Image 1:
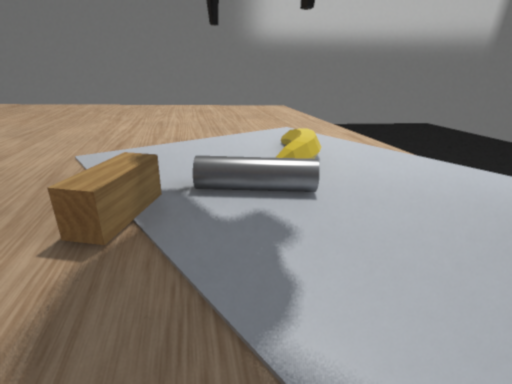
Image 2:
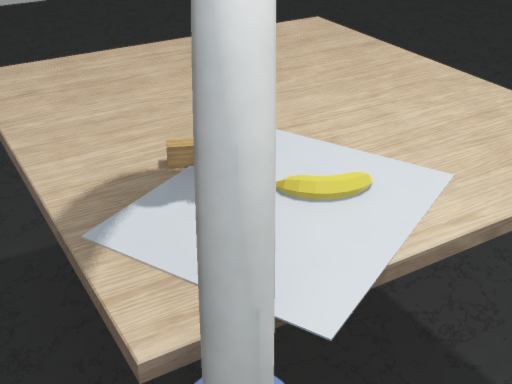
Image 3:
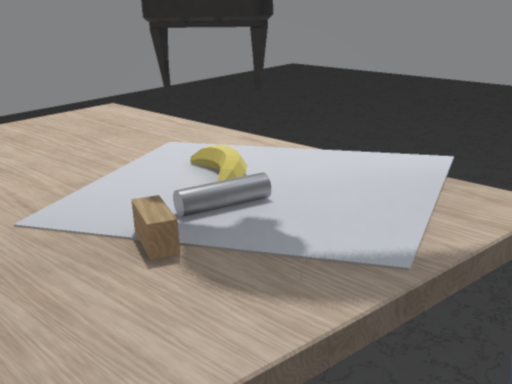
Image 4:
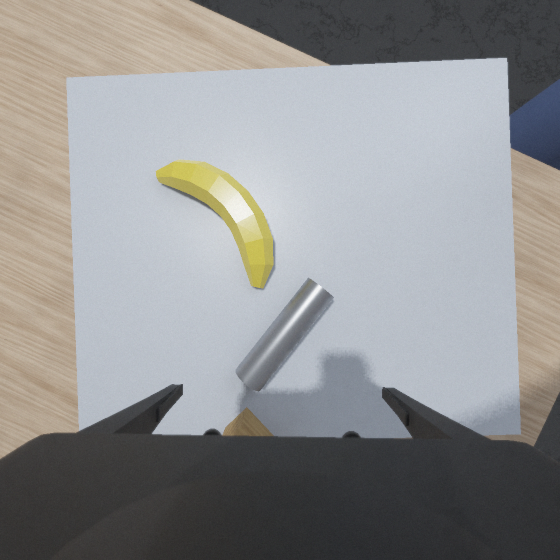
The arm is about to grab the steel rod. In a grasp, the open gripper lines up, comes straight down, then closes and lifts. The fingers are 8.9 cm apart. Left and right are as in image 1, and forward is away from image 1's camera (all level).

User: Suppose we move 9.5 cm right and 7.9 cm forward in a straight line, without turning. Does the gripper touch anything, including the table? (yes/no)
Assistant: no
